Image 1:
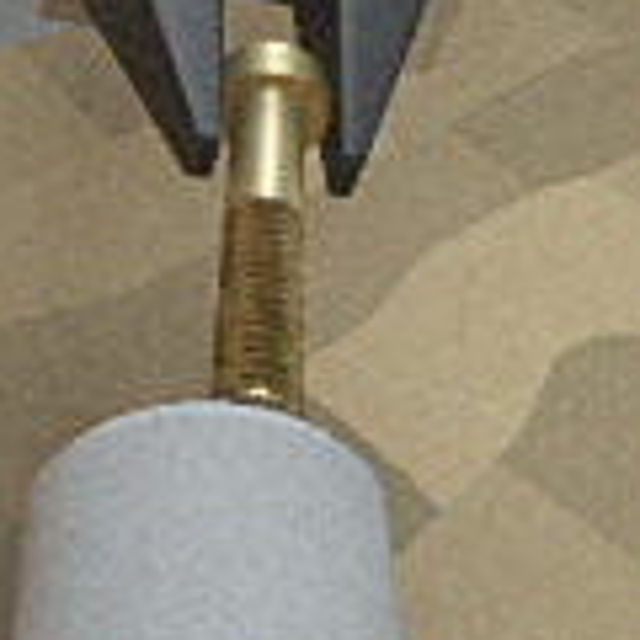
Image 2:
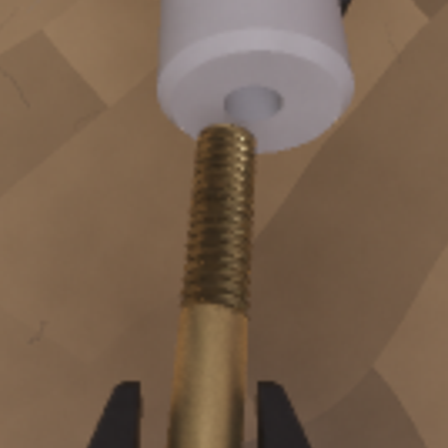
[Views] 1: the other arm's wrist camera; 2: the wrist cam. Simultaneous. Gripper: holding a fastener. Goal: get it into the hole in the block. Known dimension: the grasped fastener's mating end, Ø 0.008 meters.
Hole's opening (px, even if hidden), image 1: (210,486)
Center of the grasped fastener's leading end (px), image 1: (255,426)
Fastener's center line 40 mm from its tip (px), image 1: (269,90)
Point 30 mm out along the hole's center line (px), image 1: (205,176)
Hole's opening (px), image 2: (253,103)
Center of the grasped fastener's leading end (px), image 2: (226,137)
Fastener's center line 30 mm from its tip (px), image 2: (206,414)
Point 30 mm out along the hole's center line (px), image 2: (269,352)
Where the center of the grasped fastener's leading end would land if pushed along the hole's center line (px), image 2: (225,103)
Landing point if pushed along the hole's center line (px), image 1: (258,490)
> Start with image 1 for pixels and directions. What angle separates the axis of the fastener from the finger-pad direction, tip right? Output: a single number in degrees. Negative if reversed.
-6
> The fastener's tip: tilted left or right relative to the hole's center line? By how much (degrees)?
Left, 5 deg
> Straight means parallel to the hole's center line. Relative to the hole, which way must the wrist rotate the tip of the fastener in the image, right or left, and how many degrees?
Right, 5 degrees
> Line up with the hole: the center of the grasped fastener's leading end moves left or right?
Left
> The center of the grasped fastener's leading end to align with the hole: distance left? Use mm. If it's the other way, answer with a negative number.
+3.7
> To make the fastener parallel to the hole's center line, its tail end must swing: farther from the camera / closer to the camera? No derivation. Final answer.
Closer
